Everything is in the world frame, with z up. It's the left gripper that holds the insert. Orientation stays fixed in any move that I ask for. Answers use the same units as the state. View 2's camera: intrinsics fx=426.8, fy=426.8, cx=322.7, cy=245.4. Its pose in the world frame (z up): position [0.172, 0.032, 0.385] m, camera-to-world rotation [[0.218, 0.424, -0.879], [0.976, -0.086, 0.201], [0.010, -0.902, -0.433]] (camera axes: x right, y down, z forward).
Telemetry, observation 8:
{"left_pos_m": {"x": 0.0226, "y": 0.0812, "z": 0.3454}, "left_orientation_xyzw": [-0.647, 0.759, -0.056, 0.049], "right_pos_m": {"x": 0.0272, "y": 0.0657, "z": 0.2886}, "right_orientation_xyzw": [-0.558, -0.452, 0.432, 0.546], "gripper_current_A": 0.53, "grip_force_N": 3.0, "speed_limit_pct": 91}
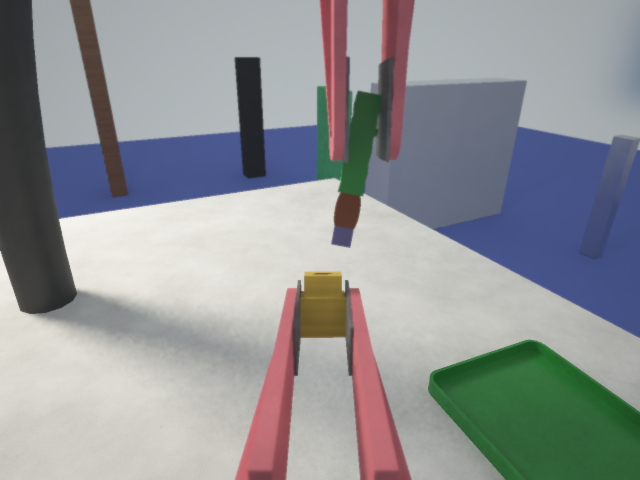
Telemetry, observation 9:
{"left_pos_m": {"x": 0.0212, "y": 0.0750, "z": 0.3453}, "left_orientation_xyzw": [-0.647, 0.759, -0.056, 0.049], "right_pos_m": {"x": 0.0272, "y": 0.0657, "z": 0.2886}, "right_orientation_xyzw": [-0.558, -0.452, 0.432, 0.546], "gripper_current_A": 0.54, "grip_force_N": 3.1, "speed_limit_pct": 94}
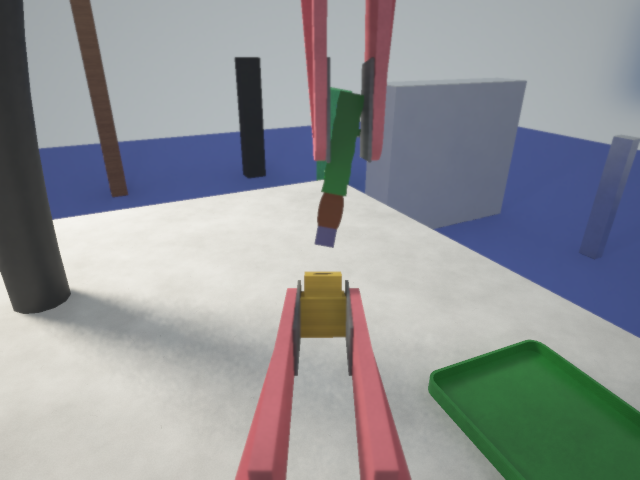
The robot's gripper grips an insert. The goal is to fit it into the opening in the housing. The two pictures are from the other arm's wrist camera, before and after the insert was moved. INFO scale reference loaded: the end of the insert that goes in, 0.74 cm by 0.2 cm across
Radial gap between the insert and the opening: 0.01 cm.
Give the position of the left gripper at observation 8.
{"x": 0.0226, "y": 0.0812, "z": 0.3454}

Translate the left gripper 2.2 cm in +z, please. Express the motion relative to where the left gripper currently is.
{"x": 0.0000, "y": 0.0000, "z": 0.0220}
